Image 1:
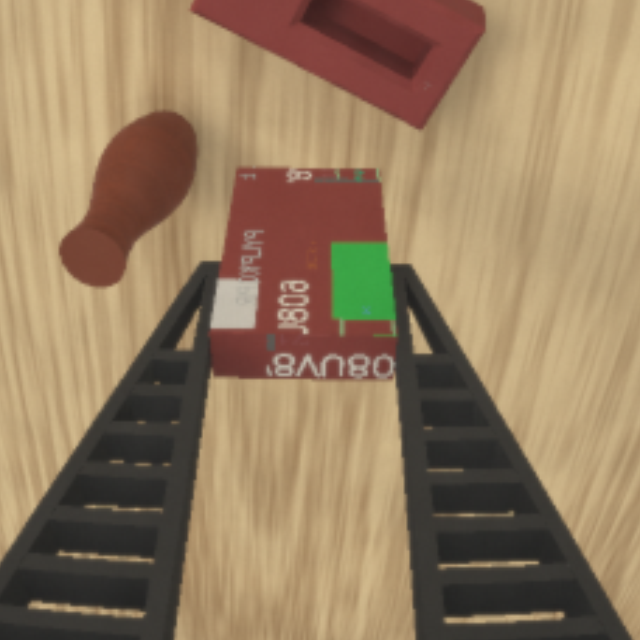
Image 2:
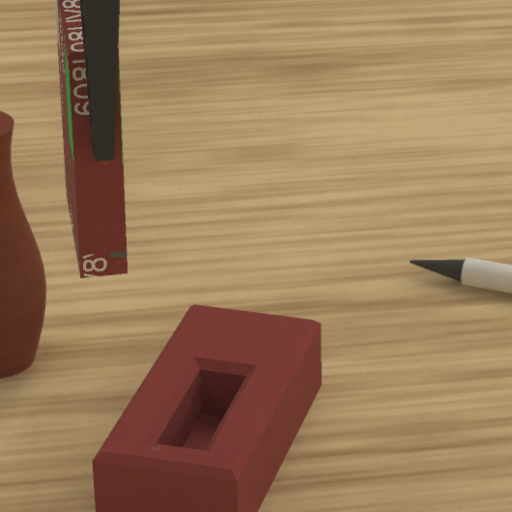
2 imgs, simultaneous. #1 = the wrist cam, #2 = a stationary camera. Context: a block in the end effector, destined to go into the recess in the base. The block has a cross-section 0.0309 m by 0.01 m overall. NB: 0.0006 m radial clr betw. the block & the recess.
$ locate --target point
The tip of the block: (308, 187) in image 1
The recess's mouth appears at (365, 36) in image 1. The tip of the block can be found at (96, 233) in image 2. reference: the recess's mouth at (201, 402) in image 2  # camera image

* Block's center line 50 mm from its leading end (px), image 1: (303, 332)
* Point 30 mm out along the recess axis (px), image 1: (352, 83)
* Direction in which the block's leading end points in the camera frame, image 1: [0.02, -0.51, 0.86]
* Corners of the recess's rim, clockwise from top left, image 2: (199, 362), (246, 368), (203, 444), (154, 438)
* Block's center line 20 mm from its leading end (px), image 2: (92, 157)
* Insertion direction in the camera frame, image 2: [-0.02, 0.89, 0.46]
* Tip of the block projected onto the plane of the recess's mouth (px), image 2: (106, 394)
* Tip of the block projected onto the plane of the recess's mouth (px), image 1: (332, 108)

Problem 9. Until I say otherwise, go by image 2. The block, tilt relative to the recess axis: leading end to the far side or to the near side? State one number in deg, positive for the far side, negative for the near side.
8

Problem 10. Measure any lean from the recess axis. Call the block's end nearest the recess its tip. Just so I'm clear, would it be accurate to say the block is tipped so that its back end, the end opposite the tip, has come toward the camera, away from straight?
Yes

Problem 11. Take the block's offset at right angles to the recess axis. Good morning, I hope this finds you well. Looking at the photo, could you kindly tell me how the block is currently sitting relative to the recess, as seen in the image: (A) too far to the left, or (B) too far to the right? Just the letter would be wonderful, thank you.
A

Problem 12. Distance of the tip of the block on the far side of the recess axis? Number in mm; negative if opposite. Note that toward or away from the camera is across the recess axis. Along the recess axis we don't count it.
6

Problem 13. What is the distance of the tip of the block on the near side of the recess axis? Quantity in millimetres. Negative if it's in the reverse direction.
-6

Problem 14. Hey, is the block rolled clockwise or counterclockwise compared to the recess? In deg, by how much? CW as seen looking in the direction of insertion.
Counterclockwise, 26°

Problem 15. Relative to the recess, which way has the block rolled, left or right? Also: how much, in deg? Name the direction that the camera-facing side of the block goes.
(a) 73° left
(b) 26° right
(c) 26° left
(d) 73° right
b
